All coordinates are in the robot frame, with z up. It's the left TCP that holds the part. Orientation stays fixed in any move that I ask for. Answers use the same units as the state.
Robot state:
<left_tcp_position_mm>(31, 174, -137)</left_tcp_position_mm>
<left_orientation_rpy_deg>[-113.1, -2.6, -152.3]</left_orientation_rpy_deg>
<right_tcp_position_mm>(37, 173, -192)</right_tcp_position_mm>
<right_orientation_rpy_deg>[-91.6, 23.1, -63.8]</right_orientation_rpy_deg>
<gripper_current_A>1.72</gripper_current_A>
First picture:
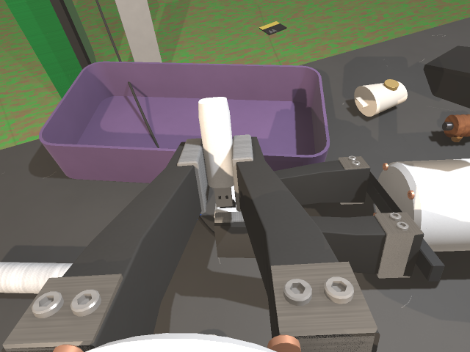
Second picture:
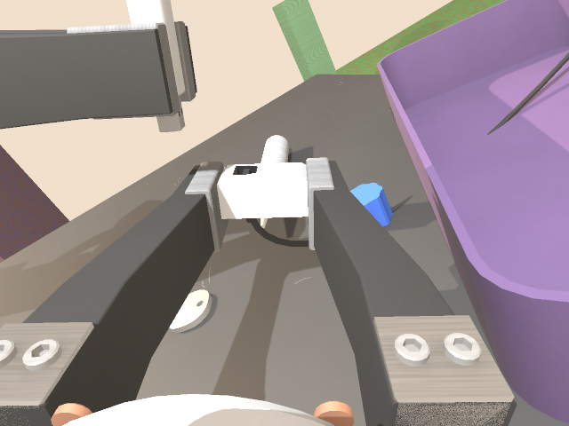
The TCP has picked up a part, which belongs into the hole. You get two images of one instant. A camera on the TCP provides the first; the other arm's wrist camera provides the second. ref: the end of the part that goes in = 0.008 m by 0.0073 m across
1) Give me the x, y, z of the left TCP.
(31, 174, -137)

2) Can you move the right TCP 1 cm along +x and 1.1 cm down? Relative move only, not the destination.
(10, 0, -11)
